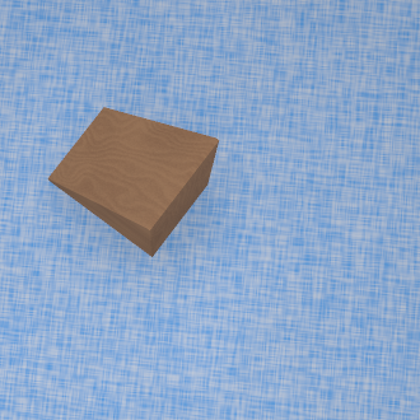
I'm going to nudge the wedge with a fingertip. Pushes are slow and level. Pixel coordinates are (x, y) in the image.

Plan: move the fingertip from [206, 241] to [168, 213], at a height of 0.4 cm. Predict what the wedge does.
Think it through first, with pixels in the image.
In the image, it goes mostly left.
The center of mass is at [141, 181]. Projected to the push's height, it's at [142, 190].
The push's line passes through the center of mass.
Pushing left, through the center of mass, slides it with almost no turn.
Answer: It slides along with almost no turn.
